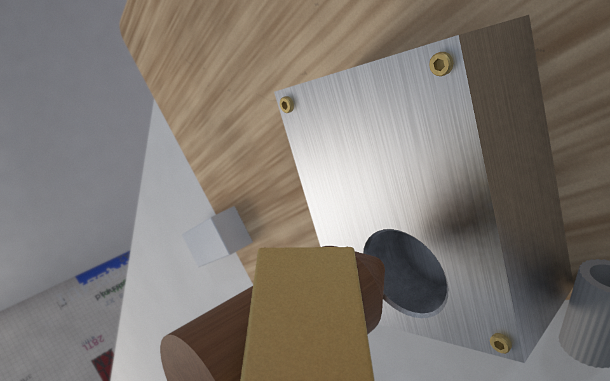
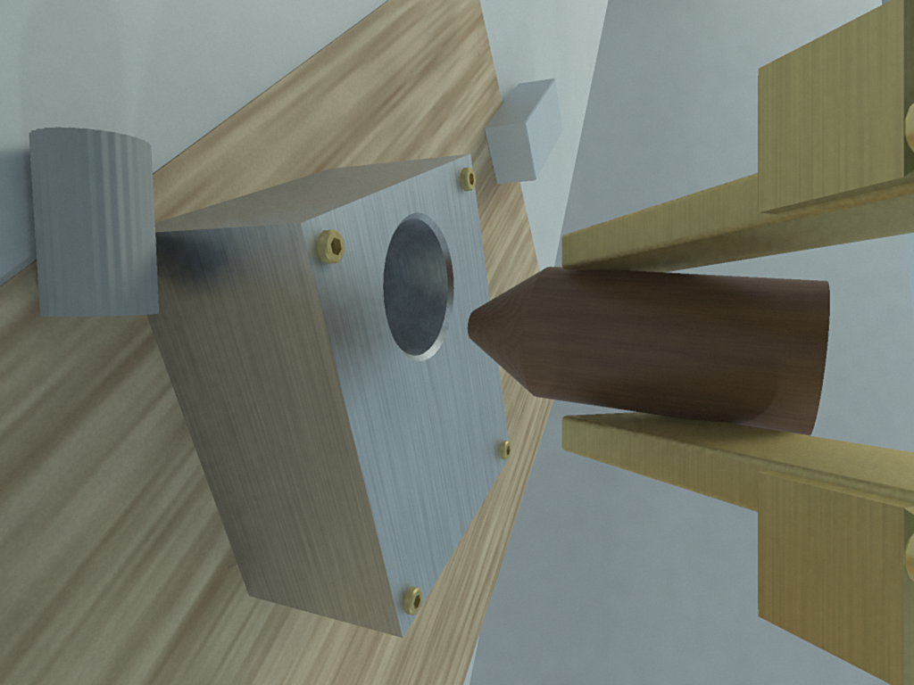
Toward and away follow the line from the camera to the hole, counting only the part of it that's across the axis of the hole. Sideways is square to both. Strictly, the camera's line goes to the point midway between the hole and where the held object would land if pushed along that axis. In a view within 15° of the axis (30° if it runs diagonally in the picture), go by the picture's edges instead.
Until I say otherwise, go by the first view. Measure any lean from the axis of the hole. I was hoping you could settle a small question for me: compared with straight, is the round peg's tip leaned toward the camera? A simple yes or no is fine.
No

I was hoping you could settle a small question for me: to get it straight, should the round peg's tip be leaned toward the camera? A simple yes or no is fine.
Yes

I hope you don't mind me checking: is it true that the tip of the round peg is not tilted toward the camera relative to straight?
Yes

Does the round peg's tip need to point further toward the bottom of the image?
No

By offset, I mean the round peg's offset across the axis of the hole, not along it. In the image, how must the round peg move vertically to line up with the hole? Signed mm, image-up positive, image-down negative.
-7 mm

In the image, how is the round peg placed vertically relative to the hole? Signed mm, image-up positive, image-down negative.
+7 mm
